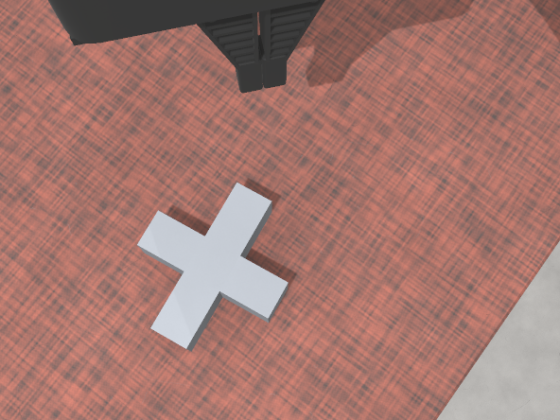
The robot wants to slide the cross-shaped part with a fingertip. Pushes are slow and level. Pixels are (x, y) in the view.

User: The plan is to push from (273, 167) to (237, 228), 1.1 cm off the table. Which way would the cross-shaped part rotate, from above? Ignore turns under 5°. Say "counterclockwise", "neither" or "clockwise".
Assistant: neither
